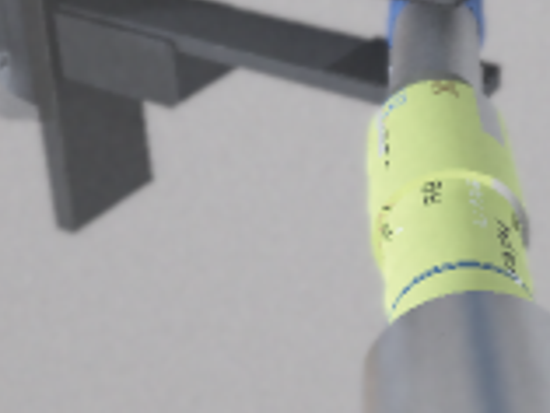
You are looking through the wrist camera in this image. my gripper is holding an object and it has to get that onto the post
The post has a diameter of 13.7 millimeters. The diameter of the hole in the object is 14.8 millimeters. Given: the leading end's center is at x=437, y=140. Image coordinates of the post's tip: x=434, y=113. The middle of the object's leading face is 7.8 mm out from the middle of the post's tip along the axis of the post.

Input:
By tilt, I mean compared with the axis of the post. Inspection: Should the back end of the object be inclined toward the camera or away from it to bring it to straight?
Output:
The back end should be inclined 2° toward the camera.

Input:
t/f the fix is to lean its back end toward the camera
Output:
true

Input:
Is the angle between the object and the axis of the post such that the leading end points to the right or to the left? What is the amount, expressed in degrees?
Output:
5° left

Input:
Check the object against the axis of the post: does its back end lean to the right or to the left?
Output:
right

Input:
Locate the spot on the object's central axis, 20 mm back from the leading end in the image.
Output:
x=449, y=229

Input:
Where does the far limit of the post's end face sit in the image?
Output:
x=433, y=156

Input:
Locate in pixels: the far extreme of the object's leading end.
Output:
x=436, y=200

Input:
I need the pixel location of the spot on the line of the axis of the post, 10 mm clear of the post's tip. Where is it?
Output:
x=433, y=149

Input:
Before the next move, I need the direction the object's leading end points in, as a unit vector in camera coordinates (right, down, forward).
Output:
[-0.06, -0.37, 0.93]

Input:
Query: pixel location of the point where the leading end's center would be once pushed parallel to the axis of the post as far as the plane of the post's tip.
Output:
x=437, y=112
